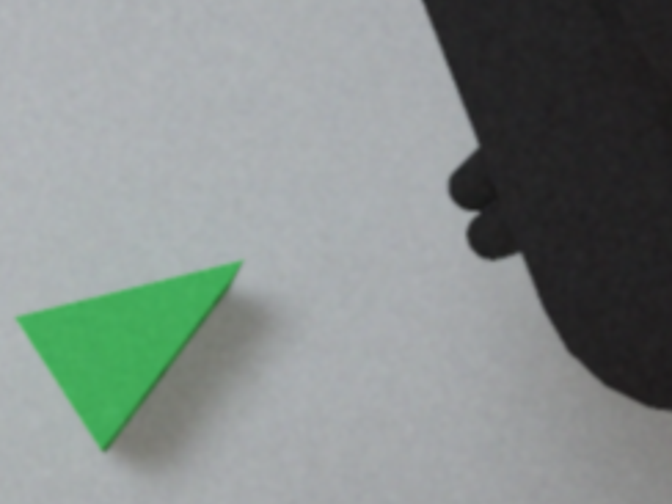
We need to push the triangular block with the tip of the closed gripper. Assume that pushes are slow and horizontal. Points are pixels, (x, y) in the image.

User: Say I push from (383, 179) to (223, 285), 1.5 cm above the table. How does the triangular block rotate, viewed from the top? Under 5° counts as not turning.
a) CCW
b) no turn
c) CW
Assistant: b
